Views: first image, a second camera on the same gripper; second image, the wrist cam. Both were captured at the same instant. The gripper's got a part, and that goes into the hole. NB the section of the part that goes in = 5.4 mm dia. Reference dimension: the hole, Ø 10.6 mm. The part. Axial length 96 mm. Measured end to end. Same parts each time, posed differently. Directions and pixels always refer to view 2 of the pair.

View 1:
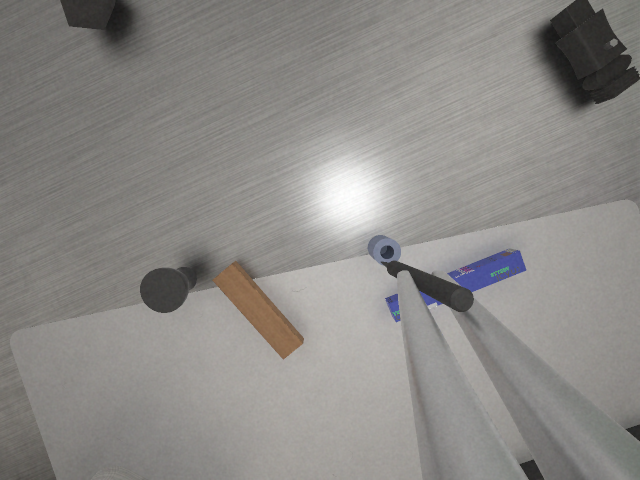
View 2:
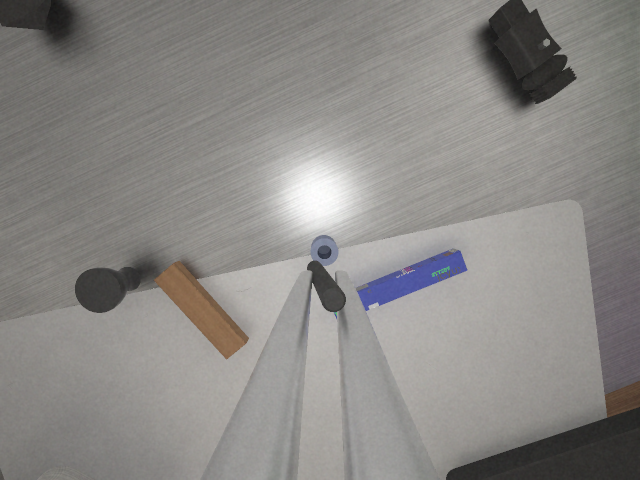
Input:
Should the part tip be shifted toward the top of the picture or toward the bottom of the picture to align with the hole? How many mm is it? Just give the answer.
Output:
up, 2.8 mm

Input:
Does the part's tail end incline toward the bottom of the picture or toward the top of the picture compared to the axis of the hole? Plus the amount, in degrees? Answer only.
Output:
up, 2°

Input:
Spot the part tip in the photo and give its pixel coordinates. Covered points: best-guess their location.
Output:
x=311, y=262

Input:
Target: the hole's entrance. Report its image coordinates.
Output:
x=324, y=252

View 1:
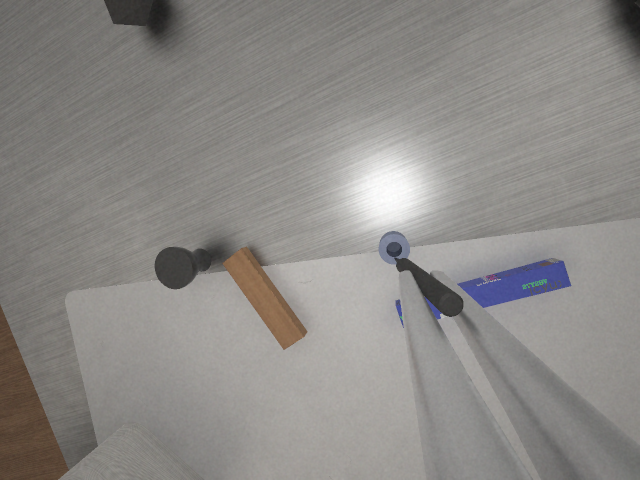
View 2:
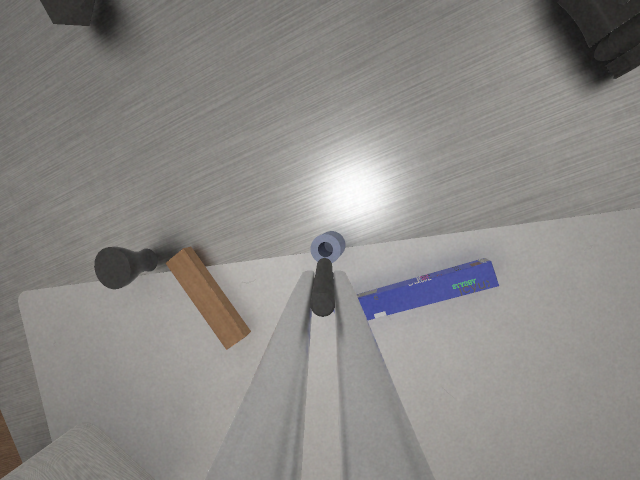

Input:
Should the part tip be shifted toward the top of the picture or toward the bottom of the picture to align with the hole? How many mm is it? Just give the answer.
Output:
up, 5.2 mm

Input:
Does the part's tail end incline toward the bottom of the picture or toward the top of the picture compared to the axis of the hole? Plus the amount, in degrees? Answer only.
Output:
down, 1°

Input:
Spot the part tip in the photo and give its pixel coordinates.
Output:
x=324, y=258

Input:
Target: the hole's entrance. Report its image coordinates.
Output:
x=325, y=249

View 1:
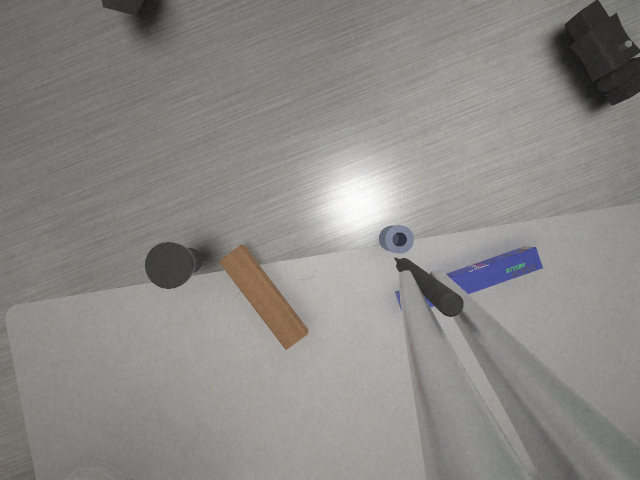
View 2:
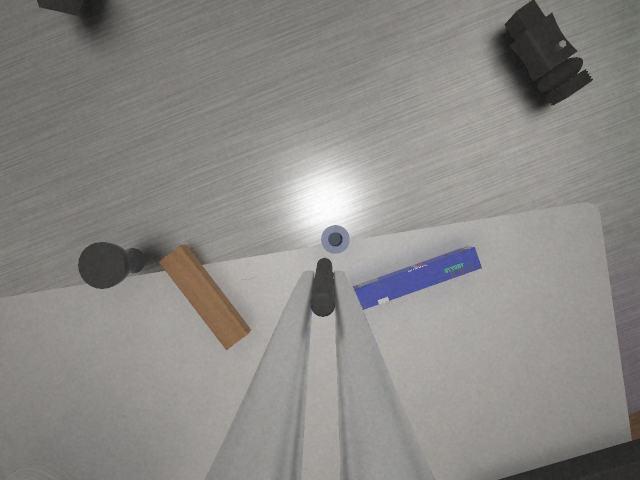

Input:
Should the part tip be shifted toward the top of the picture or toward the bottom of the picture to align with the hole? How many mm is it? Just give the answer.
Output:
up, 12.0 mm

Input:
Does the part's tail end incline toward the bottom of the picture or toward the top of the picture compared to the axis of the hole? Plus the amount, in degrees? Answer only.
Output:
down, 5°

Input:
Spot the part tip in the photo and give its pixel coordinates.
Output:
x=324, y=258

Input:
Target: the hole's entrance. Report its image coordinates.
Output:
x=335, y=239
